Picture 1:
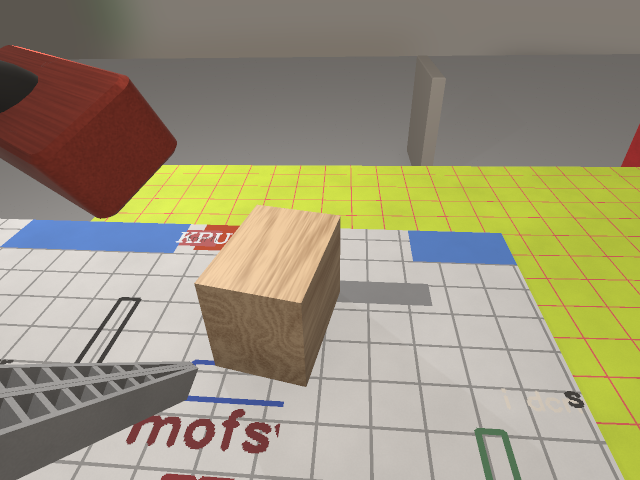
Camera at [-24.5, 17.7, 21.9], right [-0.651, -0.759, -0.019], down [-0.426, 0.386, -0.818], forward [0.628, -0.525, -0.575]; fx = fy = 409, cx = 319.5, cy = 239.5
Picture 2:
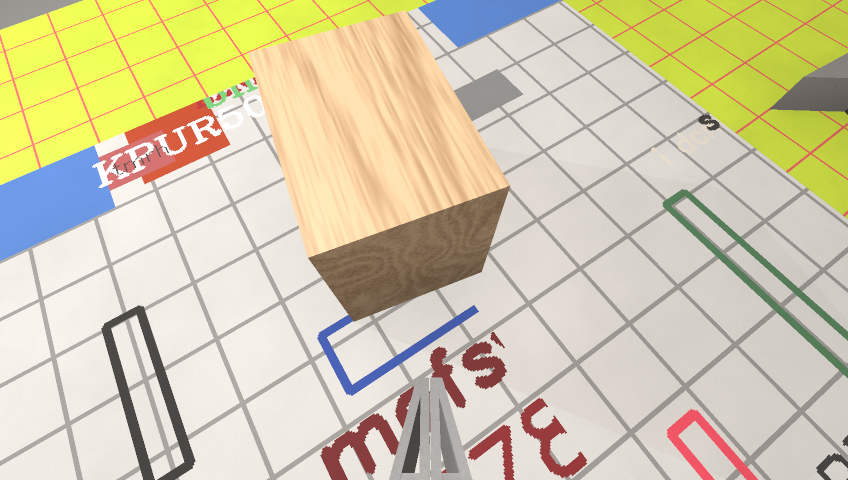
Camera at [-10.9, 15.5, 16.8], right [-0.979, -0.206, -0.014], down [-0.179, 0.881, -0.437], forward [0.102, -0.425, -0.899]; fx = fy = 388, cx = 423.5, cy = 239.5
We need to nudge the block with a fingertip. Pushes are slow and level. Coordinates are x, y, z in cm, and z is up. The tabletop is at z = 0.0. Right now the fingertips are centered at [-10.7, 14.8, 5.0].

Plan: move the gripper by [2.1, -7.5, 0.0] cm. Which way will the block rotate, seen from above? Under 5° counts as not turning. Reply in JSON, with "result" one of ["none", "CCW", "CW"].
{"result": "CCW"}
